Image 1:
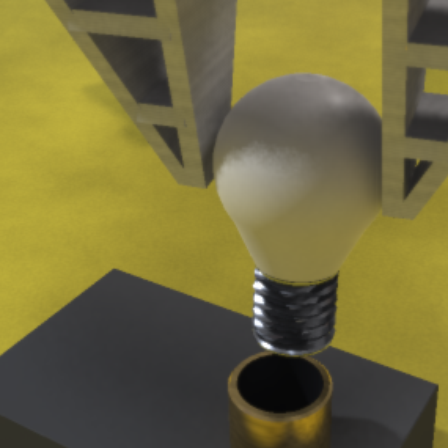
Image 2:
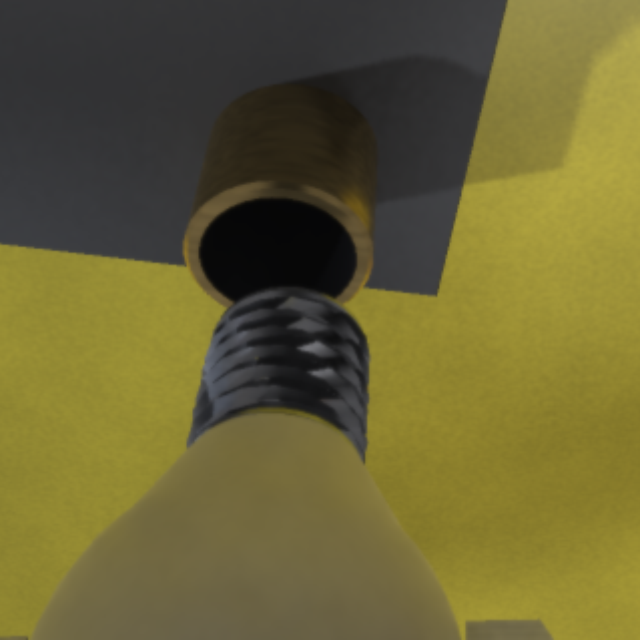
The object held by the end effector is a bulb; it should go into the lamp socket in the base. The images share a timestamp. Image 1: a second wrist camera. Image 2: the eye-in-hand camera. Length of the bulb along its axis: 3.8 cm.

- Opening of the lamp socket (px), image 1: (280, 382)
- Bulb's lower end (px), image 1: (292, 334)
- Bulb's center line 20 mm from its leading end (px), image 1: (300, 207)
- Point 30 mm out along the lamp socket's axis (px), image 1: (279, 205)
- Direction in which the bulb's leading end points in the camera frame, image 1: [-0.05, 0.94, 0.35]
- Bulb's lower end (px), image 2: (289, 346)
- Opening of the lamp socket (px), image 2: (278, 257)
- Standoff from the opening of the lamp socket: 9.0 mm
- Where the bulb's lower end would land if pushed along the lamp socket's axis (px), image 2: (300, 255)
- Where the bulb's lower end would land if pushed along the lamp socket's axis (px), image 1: (292, 384)
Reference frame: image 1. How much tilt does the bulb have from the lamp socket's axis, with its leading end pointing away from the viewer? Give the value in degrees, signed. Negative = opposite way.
-5
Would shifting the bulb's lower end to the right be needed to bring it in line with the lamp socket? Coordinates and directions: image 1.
No
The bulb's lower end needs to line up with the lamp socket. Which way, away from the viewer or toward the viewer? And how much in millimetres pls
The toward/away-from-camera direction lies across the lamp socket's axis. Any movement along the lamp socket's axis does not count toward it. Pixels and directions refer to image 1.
Away, 0.4 mm
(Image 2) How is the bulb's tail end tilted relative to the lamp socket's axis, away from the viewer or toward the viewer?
Toward
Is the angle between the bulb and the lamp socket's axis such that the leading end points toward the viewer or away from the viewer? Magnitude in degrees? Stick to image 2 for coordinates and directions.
Away, 6°
